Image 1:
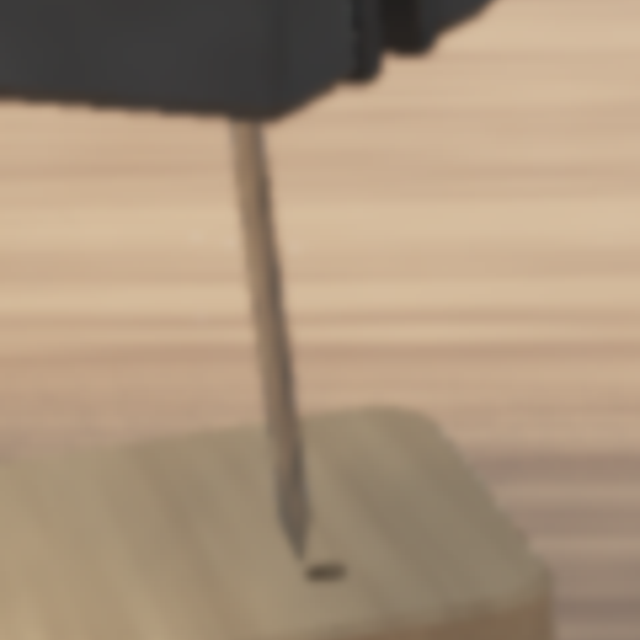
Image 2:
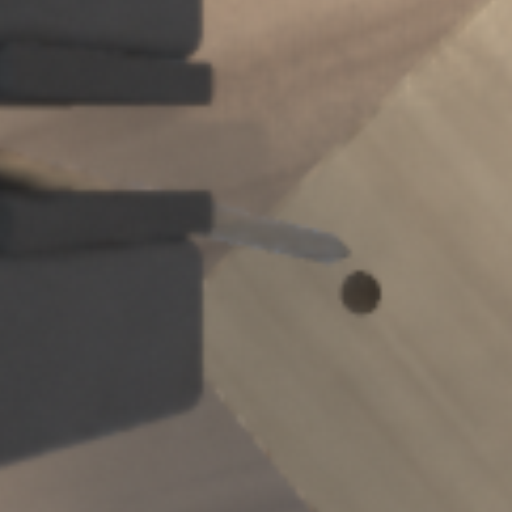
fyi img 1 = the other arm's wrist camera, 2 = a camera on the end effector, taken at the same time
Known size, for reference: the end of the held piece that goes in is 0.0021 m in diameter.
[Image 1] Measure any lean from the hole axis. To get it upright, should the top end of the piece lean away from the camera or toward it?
away
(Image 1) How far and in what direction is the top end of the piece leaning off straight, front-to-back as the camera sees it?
10.8° toward the camera
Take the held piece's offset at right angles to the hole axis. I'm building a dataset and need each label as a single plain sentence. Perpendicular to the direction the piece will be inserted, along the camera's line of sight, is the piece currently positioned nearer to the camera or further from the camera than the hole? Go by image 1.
It is positioned nearer to the camera.
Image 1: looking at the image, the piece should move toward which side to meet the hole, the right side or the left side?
the right side
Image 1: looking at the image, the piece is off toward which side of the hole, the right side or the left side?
the left side
